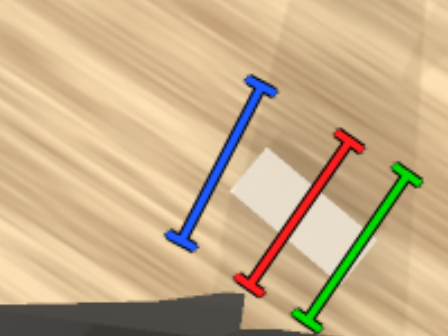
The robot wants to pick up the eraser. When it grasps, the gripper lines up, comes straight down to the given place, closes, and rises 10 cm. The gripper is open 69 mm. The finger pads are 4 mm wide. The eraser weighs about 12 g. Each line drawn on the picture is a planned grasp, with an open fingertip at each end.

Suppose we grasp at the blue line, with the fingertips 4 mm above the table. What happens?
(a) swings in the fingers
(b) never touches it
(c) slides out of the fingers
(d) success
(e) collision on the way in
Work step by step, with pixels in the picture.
Open fingertips: (181, 240) and (261, 86)
Way in: clear.
Between the pads: nothing. They close 6 mm to the side of it.
Answer: b
